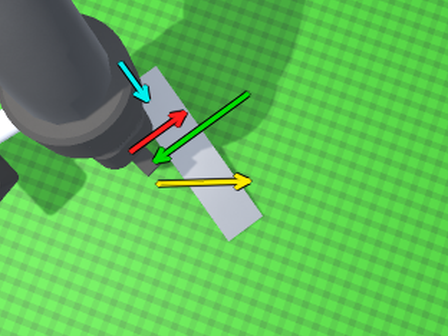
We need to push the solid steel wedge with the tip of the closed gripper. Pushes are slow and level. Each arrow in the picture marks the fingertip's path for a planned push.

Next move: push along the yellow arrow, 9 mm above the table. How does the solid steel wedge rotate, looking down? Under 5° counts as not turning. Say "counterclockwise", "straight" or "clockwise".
counterclockwise
